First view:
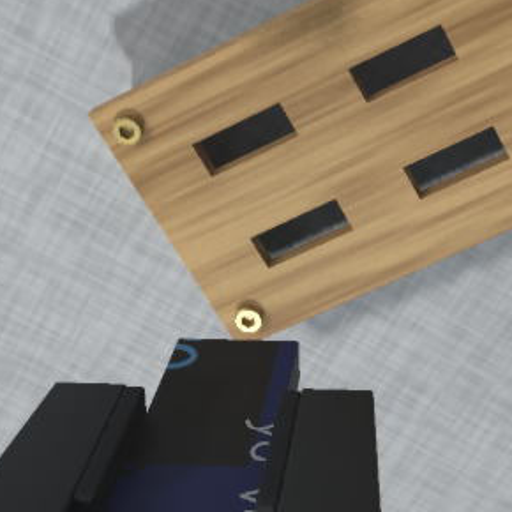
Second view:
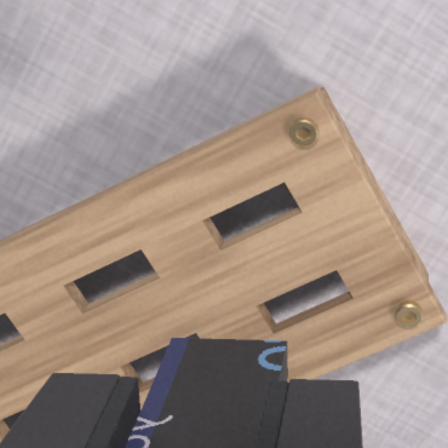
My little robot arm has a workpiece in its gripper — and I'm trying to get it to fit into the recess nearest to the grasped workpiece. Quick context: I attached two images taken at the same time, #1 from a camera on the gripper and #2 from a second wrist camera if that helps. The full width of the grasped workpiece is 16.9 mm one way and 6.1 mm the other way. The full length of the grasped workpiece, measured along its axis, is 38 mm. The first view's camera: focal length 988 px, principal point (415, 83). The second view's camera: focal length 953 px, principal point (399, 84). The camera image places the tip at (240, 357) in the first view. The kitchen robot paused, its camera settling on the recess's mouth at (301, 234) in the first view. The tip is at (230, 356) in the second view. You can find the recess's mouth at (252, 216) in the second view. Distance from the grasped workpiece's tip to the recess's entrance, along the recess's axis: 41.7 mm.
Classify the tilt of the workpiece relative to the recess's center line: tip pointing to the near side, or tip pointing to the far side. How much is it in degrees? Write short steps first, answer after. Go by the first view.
Tip at (240, 357)
20 mm back along its center line: (210, 452)
If it were straight, that would be at (210, 452)
The difference has a component of 0.0 px to the far side
At about 6.69 px/mm, that's 0.0 / 6.69 = 0.0 mm
Its tail end leans asin(0.0 / 20) = 0° that way
So: 0°
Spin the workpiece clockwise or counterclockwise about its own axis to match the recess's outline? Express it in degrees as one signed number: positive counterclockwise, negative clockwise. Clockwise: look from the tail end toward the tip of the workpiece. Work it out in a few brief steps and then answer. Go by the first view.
Across its tip, its midline runs from (180, 356) to (299, 359)
Matched to the recess, that would run from (188, 380) to (292, 334)
So it's rolled about 28° clockwise
So: 28
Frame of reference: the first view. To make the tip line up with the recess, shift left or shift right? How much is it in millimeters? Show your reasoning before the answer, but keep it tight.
Tip at (240, 357), recess at (301, 234)
Gap along the axis ≈ 41.7 mm
Pushed straight in, it lands at (282, 224)
Its miss has a component of 21.4 px left
Scale that way ≈ 5.51 px/mm
Offset = 21.4 / 5.51 = 3.9 mm
So: 3.9 mm right
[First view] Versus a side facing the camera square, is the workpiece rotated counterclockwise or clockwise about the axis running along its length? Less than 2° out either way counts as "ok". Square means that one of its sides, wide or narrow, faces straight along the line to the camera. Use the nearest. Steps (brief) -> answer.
Across its tip, its midline runs from (180, 356) to (299, 359)
Square to the camera, that would run from (182, 341) to (297, 374)
So it's rolled about 17° counterclockwise
So: Counterclockwise
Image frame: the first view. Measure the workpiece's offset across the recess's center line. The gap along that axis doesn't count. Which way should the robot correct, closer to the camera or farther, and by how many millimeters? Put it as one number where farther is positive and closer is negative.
+0.9 mm
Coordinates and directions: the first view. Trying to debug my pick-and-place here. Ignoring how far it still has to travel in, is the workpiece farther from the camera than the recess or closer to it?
Closer
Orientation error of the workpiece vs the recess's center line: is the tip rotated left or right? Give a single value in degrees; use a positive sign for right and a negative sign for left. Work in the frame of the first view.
0
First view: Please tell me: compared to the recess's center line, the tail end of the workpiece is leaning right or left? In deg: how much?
0°
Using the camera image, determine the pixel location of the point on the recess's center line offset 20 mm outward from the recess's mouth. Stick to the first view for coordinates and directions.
(286, 290)
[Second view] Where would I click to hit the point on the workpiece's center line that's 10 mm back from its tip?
(217, 399)
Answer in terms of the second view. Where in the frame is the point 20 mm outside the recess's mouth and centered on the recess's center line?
(233, 270)
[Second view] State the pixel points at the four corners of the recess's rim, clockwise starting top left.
(202, 220), (284, 182), (302, 212), (220, 250)
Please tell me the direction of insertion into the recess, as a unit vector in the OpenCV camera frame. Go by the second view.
[0.02, -0.32, 0.95]
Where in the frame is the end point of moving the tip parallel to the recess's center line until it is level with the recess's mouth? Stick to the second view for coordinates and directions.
(271, 226)
